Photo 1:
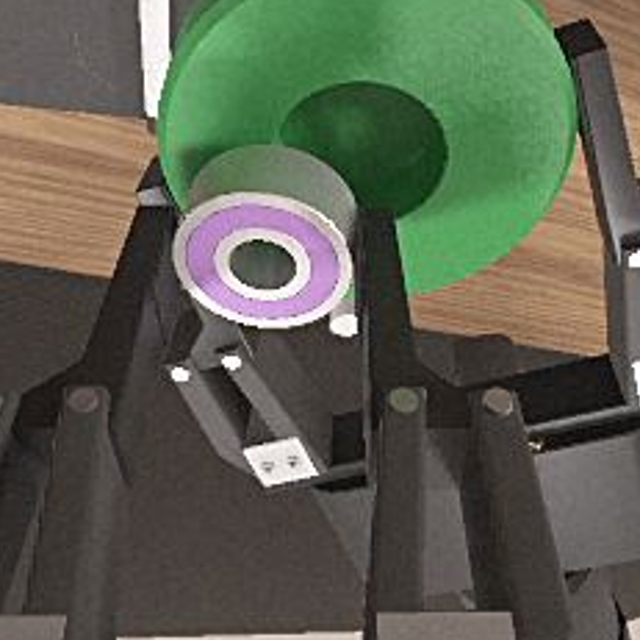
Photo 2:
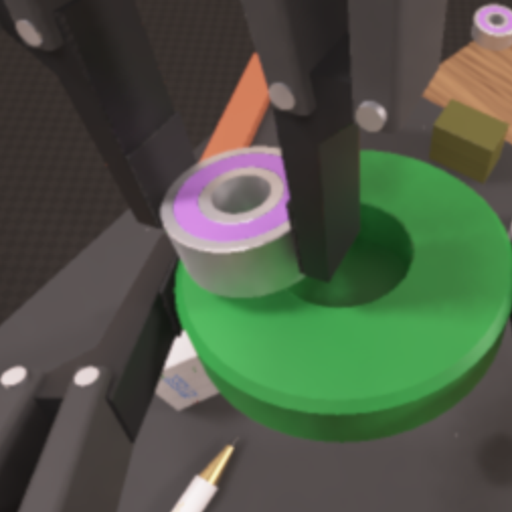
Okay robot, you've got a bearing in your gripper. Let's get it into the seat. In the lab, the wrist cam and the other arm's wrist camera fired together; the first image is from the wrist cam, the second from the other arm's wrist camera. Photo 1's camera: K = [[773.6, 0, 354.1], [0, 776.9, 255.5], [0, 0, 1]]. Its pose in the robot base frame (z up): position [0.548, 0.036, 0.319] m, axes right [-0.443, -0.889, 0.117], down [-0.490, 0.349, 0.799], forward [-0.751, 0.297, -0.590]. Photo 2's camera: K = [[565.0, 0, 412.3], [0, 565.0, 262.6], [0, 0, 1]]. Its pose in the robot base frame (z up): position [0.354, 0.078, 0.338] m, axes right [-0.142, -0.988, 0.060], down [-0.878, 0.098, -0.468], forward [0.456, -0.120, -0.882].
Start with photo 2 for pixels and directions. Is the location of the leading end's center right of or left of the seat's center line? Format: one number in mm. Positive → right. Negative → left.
-21
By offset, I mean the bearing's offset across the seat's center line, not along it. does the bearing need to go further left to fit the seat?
no
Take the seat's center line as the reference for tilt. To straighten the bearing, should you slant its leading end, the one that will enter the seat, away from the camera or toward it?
away
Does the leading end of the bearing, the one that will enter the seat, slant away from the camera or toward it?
toward
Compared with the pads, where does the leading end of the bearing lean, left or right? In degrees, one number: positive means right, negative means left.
+5
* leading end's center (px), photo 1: (273, 215)
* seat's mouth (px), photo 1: (359, 160)
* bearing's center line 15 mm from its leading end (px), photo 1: (263, 261)
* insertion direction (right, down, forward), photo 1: [-0.02, -0.68, 0.73]
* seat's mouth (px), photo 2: (342, 249)
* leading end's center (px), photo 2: (258, 241)
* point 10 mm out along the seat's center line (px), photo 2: (340, 224)
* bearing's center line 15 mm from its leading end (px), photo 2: (242, 197)
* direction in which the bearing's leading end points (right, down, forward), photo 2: [0.04, 0.67, 0.74]
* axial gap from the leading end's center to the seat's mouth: 7 mm
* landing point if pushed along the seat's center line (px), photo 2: (262, 257)
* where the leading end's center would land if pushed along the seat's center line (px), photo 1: (274, 197)
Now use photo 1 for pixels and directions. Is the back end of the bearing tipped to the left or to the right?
left
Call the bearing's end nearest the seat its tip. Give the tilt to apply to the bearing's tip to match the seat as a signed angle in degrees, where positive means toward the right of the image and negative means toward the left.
-5°
